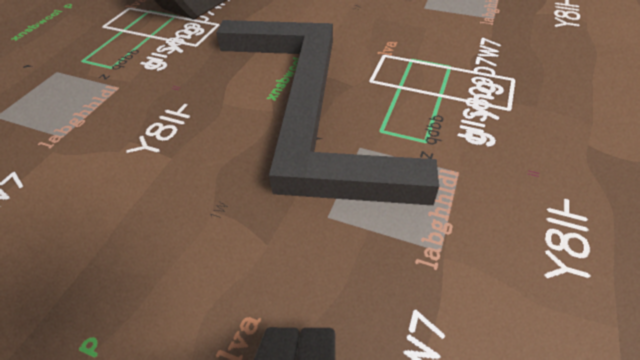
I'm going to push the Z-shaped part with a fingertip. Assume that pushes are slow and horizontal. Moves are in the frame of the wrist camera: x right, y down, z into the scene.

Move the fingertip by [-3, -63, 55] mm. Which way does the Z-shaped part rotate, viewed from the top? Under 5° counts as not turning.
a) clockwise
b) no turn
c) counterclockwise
b

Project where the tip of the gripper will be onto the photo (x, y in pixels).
[300, 154]
